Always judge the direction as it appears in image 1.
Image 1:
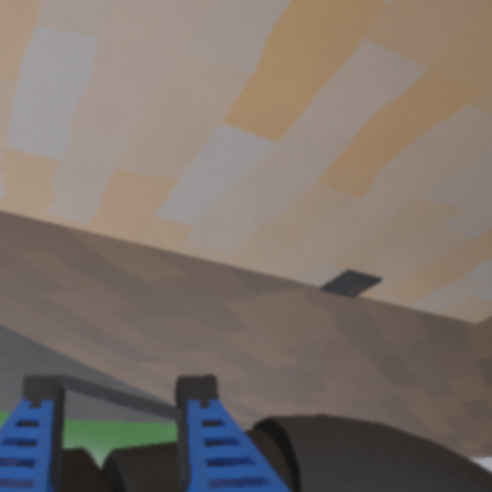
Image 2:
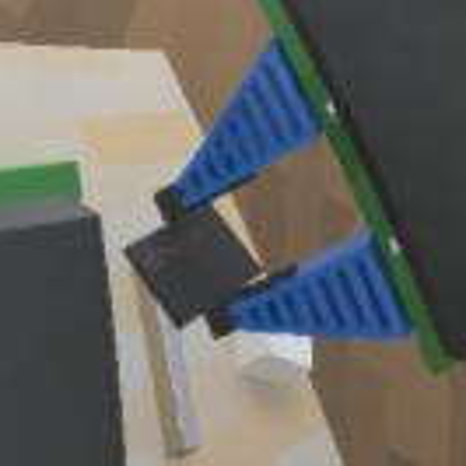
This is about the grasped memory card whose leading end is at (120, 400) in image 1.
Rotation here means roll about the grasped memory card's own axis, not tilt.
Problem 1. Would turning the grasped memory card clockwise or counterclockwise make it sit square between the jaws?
Counterclockwise
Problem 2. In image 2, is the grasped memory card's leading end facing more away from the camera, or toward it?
Toward
